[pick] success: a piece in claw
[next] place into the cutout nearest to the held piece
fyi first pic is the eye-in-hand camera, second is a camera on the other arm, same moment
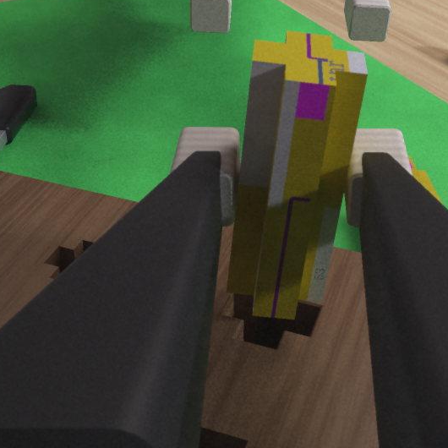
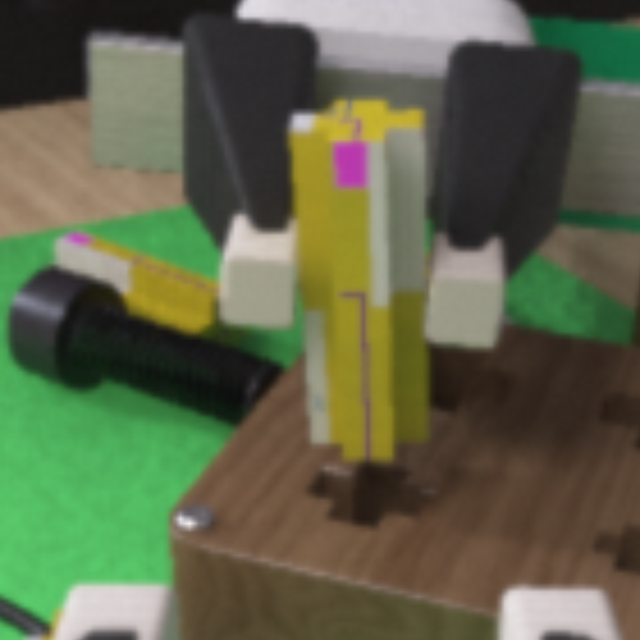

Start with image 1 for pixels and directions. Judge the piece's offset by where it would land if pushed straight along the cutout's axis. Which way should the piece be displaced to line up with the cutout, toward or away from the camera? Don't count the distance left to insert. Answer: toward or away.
away
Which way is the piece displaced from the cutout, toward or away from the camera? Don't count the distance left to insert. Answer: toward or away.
toward
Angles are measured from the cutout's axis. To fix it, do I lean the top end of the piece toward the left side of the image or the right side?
Left side
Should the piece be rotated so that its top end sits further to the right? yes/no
no
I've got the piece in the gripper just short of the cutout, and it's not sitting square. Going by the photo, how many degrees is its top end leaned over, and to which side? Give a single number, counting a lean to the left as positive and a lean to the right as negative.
-4°
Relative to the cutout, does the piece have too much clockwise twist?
No.
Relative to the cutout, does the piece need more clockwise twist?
Yes.
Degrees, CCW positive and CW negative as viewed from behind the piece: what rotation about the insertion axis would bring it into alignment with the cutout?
-16°
